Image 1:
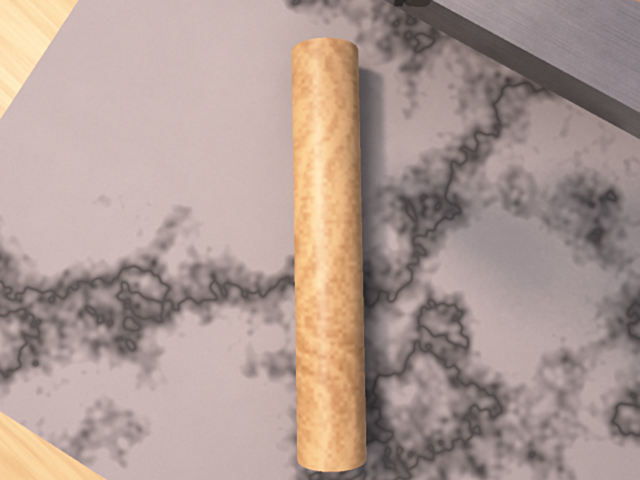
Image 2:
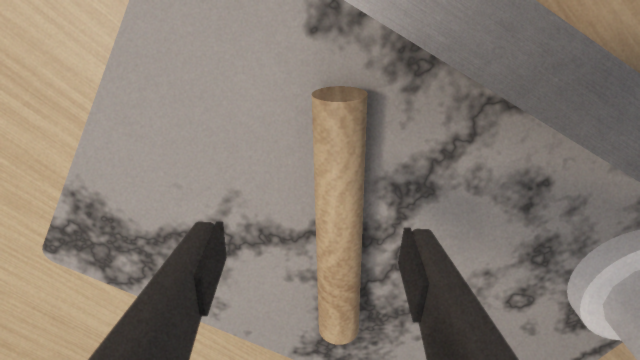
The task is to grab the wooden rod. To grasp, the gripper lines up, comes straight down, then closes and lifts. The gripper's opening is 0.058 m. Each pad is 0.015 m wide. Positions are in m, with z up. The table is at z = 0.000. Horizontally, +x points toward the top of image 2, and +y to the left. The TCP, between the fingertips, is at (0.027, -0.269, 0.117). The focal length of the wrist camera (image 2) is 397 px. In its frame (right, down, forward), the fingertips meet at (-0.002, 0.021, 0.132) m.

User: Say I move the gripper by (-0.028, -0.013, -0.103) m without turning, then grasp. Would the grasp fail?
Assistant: No.

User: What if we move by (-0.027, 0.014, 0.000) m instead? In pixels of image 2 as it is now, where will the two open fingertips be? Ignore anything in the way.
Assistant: (196, 299) and (356, 304)

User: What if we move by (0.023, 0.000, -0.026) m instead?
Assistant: (234, 144) and (393, 150)

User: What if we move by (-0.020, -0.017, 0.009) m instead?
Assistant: (277, 306) and (450, 311)

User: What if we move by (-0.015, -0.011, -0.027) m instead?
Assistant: (271, 229) and (413, 233)

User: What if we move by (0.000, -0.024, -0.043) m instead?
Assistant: (302, 177) and (438, 182)

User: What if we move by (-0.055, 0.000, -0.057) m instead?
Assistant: (260, 258) and (371, 261)

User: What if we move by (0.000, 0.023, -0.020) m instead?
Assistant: (176, 207) and (331, 212)
